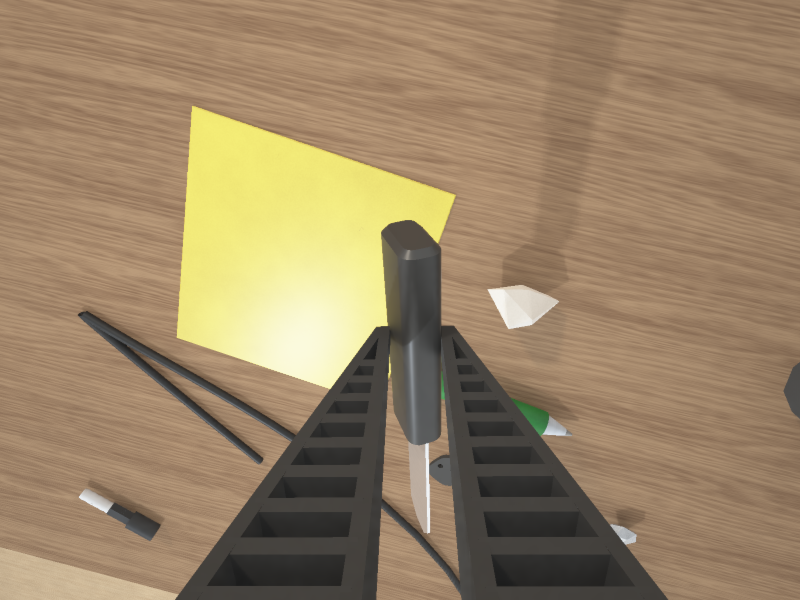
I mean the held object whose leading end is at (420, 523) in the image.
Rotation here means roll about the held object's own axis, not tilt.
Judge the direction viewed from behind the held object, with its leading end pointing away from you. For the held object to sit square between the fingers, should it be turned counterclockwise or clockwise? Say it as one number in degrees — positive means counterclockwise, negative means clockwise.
-21

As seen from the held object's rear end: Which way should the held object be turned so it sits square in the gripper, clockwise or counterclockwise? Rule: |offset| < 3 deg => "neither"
clockwise

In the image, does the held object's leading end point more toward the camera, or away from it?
away
